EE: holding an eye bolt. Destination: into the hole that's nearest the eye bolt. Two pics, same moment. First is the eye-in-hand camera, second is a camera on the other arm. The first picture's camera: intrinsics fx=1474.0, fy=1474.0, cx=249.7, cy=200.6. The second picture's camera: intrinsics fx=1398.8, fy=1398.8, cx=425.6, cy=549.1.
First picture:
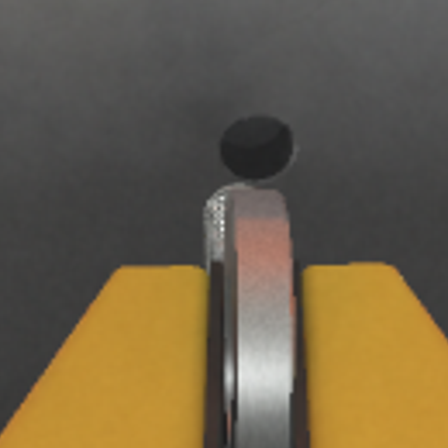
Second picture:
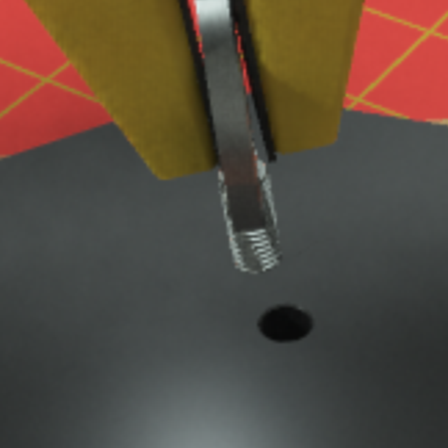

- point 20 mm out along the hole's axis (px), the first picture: (285, 274)
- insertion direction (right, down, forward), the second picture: [-0.02, 0.60, 0.80]
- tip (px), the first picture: (238, 212)
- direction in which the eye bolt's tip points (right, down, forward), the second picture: [0.03, 0.59, 0.80]
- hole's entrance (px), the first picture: (257, 150)
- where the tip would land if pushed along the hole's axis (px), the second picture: (263, 323)
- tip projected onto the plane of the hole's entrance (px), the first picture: (226, 147)
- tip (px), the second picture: (257, 257)
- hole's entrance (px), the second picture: (285, 322)
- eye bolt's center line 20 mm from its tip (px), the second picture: (234, 122)
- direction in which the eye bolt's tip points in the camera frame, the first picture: [-0.05, -0.53, 0.85]
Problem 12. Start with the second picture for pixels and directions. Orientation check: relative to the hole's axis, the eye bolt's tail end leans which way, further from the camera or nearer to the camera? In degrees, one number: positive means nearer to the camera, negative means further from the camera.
+0.3
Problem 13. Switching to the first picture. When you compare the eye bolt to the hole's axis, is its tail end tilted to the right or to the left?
left
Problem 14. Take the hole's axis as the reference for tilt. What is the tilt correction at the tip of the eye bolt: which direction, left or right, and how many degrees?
Left, 3.3°
